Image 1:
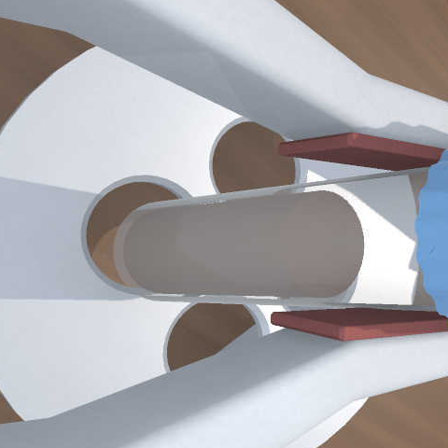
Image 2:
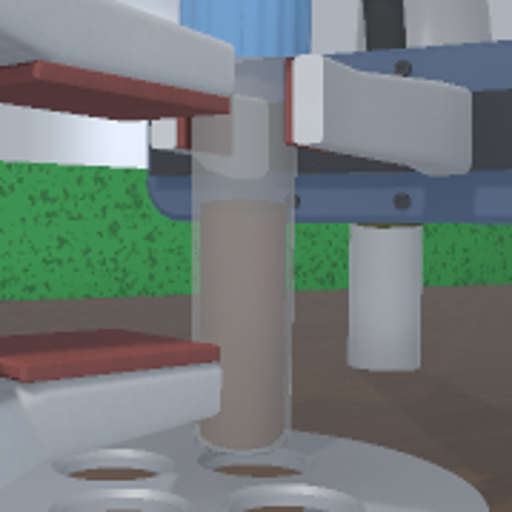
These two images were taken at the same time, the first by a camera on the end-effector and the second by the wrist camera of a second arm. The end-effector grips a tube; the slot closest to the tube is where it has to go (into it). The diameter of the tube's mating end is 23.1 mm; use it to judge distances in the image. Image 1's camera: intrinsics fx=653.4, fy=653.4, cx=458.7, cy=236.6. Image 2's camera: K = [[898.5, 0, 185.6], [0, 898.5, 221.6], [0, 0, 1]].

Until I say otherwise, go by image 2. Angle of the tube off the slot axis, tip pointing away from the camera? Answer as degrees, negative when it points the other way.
10

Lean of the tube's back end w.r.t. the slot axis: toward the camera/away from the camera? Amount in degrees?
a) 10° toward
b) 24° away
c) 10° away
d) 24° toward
a

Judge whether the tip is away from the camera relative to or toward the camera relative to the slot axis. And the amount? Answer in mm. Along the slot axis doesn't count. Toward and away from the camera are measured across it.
0.1 mm away

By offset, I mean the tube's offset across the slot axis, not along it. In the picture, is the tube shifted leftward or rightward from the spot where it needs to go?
It's shifted leftward.

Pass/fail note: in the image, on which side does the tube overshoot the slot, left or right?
Left

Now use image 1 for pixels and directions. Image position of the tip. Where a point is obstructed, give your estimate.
(161, 251)

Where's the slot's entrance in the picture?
(147, 235)

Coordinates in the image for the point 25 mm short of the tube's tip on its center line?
(225, 248)

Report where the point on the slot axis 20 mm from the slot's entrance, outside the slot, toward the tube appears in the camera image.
(181, 237)

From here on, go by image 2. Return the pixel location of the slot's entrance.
(257, 460)

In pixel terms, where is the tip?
(241, 437)

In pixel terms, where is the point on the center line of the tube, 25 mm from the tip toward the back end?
(242, 336)

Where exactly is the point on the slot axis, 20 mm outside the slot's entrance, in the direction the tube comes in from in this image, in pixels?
(258, 376)

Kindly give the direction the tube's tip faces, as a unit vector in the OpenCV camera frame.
[0.00, 0.99, 0.17]

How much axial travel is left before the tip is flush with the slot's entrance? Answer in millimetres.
5.3 mm

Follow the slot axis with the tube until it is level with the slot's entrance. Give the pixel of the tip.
(240, 460)

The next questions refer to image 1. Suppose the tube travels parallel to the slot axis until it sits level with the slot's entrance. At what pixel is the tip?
(152, 250)

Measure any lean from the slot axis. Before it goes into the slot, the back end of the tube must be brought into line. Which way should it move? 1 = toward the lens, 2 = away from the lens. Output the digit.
1
